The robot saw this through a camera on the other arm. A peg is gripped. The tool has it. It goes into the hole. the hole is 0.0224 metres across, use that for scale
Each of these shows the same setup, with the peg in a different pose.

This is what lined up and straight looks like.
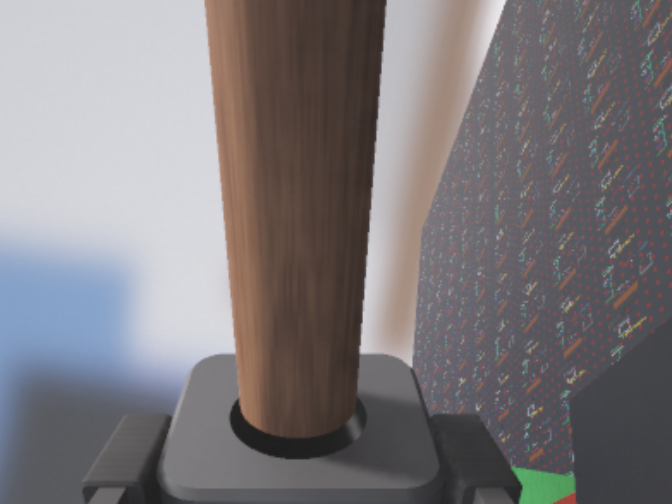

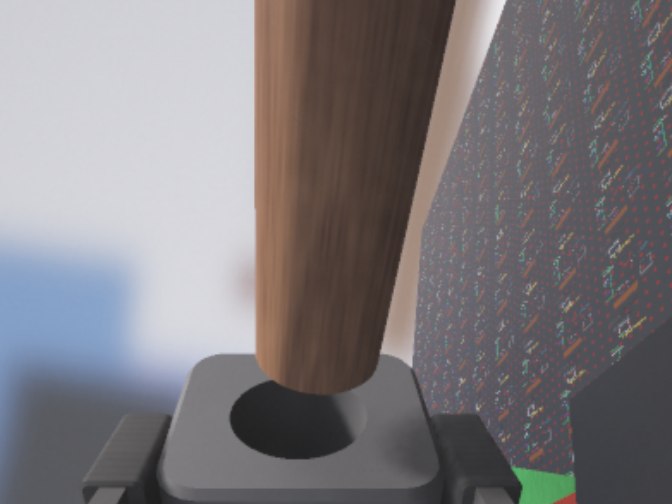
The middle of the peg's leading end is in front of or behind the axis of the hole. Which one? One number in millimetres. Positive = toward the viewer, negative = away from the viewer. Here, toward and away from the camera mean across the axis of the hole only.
0.0

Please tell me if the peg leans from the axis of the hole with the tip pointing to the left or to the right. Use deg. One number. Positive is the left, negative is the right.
4

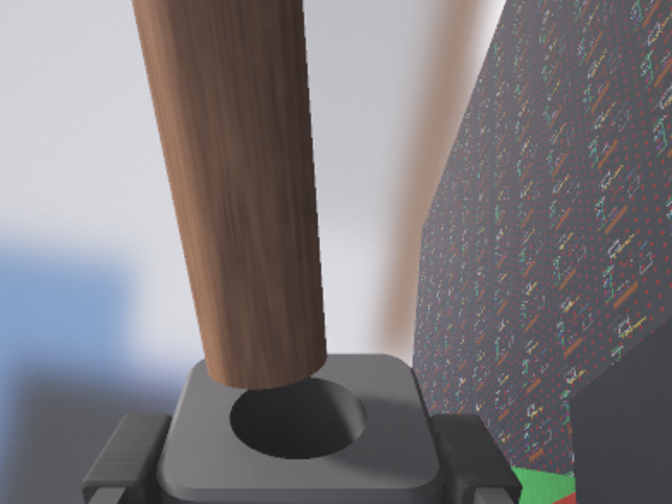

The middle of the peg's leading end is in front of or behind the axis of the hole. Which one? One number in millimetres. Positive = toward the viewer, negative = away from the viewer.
-1.4

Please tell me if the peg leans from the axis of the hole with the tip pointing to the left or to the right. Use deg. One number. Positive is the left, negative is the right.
-5

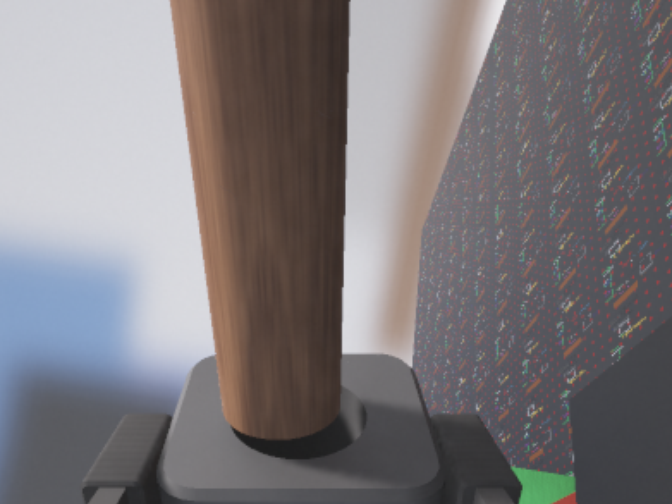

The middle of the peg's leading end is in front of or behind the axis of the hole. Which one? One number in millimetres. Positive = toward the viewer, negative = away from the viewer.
1.3

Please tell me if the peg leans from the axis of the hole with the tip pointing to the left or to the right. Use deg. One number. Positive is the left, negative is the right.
-1

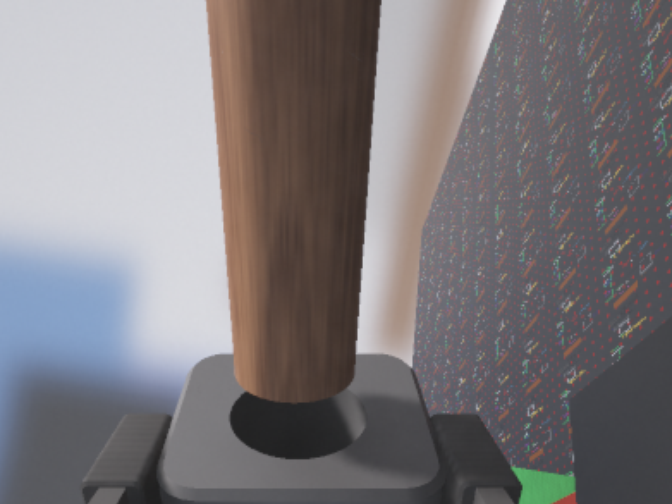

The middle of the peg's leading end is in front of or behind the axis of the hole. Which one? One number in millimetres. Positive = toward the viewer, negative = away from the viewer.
-0.6

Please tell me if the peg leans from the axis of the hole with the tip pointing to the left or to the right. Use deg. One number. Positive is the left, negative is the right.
0

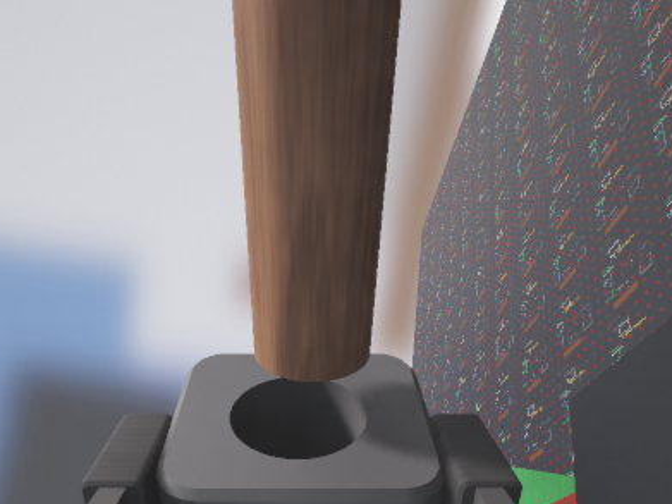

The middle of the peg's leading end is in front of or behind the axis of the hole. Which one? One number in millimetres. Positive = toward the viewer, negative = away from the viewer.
-4.9

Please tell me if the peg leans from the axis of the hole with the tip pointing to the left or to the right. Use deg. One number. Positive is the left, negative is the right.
0

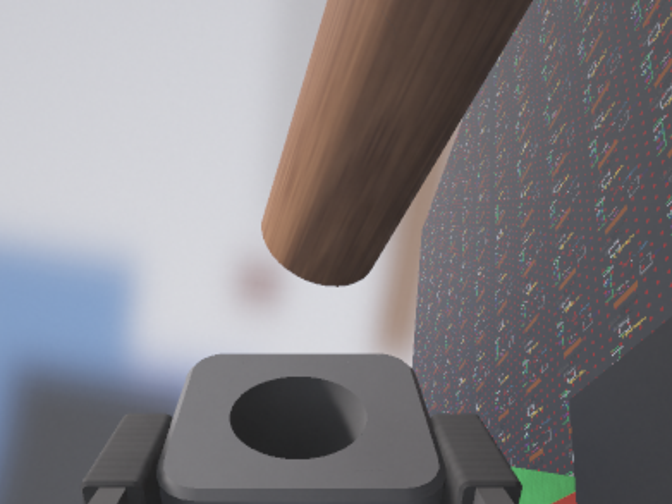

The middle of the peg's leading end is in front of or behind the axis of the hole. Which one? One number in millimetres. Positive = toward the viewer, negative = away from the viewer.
-12.2

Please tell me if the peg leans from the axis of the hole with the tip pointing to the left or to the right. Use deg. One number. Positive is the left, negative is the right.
17

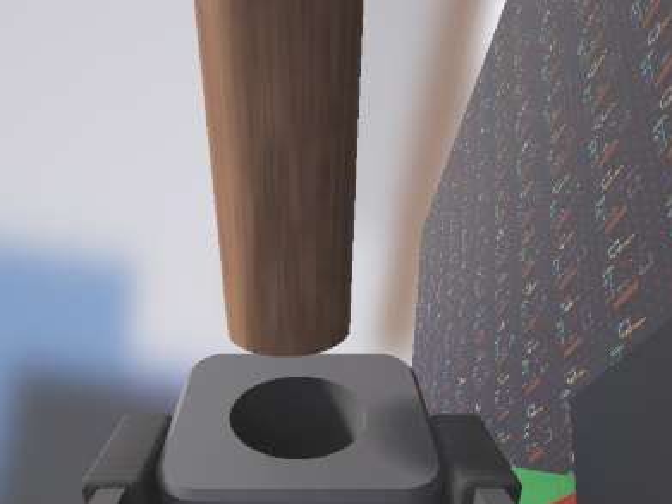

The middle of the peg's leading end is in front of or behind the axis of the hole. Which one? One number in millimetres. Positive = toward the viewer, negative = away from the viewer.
-3.2

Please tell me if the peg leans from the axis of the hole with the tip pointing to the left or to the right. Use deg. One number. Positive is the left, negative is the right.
-1
